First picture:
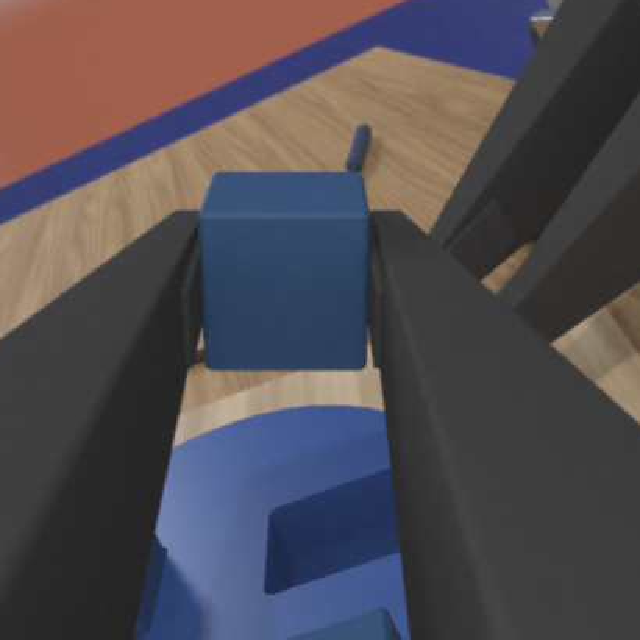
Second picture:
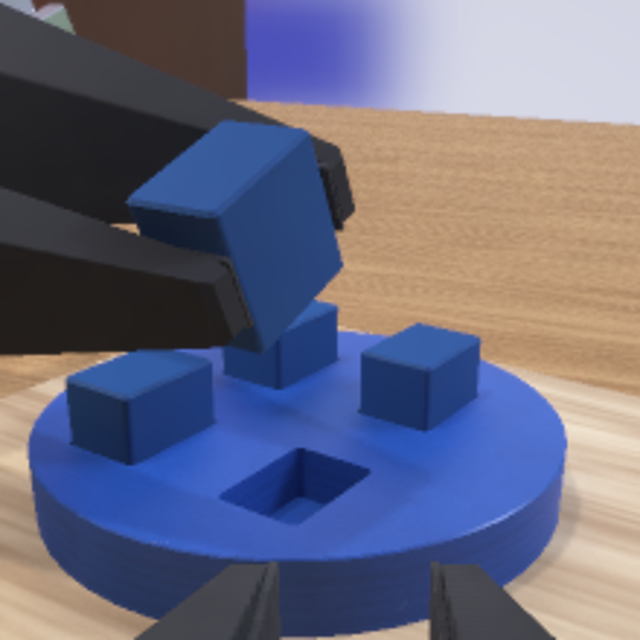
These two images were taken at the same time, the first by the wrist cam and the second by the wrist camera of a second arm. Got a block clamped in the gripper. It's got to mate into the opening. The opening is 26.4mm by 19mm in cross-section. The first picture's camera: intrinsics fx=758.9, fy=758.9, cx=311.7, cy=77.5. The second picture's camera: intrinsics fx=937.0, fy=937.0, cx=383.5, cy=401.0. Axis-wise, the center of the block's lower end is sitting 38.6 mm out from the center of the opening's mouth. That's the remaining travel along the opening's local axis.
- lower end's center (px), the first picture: (287, 339)
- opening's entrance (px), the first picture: (333, 527)
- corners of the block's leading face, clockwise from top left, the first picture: (220, 312), (356, 312), (362, 370), (208, 370)
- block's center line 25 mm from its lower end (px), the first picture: (286, 200)
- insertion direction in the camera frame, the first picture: [0.38, 0.90, 0.21]
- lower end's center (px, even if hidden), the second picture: (265, 301)
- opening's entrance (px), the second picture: (297, 483)
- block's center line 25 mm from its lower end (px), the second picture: (221, 172)
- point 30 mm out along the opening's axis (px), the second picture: (295, 337)
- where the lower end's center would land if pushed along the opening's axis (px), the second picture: (269, 497)
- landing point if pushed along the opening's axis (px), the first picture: (372, 518)

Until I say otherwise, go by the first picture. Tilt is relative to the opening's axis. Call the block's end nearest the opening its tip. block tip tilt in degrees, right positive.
-21

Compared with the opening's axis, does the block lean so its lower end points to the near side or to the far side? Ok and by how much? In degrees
far side, 7°

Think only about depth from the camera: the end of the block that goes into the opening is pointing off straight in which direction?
Away from the camera

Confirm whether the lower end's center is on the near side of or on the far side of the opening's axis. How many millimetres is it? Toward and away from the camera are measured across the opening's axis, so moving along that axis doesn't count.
near side, 3 mm

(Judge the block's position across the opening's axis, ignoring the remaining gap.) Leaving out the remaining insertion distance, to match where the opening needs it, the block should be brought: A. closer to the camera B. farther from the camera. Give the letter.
B

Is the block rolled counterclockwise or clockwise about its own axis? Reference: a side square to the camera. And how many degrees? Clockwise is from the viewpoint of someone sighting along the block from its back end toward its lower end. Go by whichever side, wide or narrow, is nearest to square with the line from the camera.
clockwise, 2°
